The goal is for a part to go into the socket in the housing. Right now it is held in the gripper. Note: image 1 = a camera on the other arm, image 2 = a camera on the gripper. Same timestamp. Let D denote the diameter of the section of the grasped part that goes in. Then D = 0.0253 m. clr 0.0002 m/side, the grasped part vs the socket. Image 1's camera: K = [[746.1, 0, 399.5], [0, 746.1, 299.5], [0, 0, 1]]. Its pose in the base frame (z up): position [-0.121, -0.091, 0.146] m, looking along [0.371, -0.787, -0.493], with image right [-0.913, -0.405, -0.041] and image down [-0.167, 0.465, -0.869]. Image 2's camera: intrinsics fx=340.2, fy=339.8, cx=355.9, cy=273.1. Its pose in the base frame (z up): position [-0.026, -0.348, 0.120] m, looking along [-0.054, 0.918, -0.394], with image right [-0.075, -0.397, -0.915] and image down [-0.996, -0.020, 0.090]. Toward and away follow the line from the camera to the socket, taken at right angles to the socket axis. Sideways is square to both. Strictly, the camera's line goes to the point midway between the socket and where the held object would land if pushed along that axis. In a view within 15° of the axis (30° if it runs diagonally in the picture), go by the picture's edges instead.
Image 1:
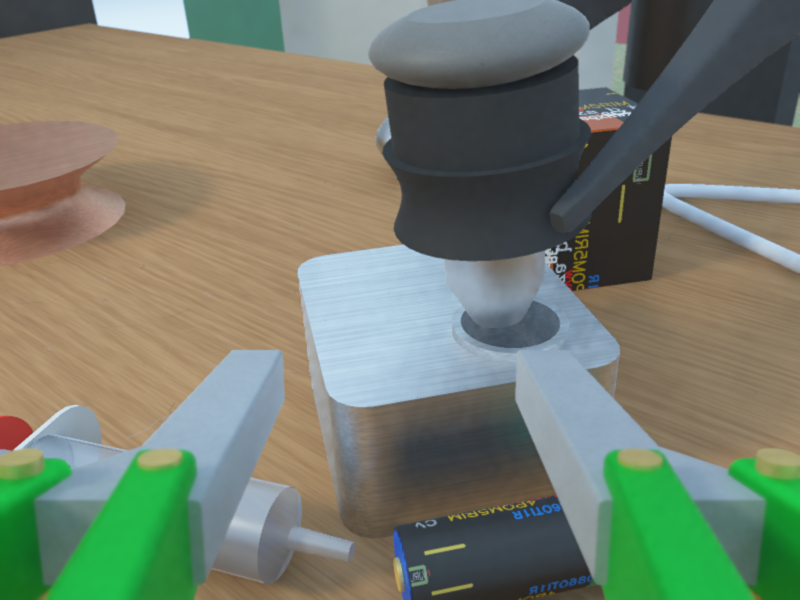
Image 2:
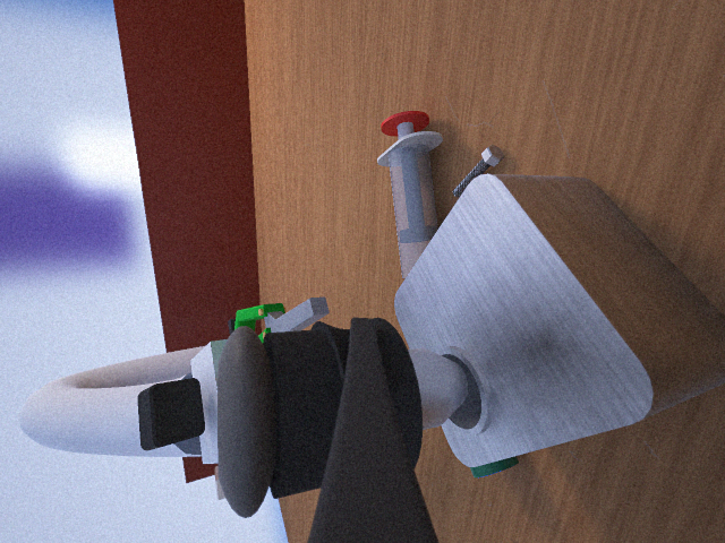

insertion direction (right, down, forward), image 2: [0.91, -0.09, 0.39]
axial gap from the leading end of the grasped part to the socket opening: 0.8 mm
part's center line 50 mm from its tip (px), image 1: [483, 127]
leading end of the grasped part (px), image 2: [454, 382]
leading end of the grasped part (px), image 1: [498, 313]
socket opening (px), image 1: [510, 321]
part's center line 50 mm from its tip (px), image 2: [314, 403]

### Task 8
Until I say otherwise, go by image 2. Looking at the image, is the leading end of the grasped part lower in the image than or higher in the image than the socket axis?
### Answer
higher
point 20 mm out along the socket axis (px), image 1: [512, 251]

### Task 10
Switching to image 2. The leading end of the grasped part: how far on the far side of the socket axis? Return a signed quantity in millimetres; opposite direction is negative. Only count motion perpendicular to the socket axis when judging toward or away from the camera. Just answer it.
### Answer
-2.7

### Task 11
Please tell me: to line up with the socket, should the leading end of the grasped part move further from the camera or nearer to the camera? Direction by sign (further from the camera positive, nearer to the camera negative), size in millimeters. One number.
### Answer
2.7
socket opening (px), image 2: [454, 390]
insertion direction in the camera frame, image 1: [0.04, 0.87, 0.49]
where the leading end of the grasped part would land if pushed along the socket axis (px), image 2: [456, 381]
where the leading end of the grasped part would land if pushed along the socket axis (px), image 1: [498, 316]
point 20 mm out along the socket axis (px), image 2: [406, 404]

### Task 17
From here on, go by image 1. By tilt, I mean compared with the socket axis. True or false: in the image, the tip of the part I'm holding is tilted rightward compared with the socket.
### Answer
True
